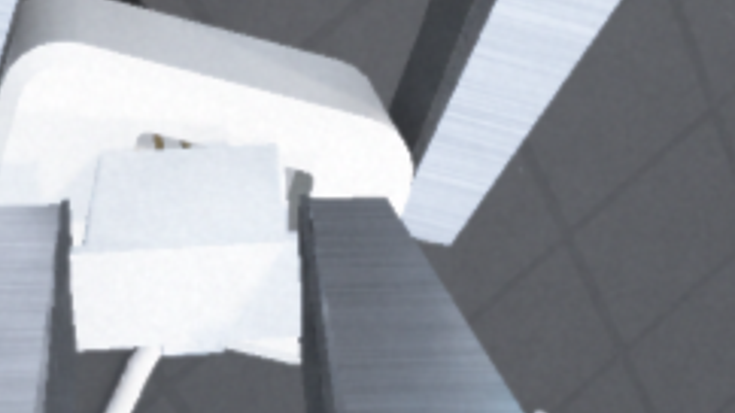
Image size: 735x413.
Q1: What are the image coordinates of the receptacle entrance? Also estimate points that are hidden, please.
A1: (216, 193)
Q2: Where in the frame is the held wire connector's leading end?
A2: (193, 187)
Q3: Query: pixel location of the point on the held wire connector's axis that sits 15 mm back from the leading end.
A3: (189, 249)
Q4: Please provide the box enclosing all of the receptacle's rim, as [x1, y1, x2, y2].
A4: [114, 129, 317, 255]
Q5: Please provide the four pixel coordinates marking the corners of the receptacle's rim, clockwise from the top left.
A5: (139, 129), (317, 174), (291, 255), (114, 212)
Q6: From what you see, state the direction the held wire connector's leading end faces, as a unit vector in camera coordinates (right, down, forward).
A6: [-0.02, -0.35, 0.94]
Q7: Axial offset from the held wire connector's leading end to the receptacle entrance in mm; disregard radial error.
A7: 2.8 mm
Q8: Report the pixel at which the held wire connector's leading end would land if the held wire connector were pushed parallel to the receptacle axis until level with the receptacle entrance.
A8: (191, 177)
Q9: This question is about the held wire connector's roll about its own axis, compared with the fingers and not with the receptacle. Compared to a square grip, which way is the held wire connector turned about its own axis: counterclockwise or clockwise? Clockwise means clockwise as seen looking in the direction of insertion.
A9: counterclockwise
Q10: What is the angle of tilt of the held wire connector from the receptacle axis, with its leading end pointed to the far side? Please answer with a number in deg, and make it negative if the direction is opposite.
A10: 0
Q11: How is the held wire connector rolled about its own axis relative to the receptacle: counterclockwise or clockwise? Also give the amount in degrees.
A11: 20° counterclockwise
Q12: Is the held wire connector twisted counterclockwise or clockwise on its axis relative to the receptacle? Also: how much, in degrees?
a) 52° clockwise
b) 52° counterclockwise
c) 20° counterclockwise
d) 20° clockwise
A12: c
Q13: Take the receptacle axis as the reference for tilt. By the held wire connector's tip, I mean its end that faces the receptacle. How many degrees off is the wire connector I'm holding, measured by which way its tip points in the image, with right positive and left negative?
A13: 6°
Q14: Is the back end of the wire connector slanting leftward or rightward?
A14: It slants leftward.
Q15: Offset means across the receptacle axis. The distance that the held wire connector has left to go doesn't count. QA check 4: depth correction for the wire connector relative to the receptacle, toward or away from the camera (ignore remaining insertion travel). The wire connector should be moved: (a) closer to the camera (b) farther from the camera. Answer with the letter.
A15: b
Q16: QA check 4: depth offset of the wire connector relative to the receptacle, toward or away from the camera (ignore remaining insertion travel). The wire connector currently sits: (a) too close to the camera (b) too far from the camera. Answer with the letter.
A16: a
